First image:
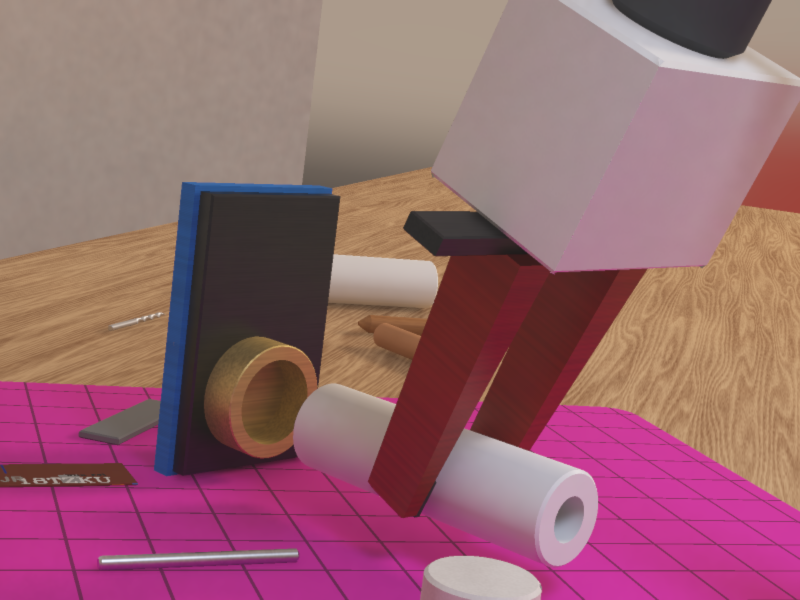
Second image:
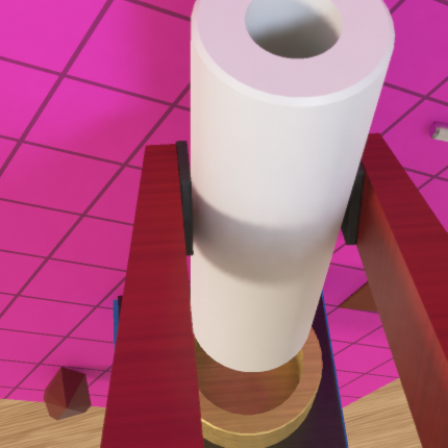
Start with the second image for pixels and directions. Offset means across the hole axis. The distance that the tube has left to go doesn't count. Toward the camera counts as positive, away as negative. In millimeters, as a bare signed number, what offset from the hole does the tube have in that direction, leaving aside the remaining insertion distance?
-1.4
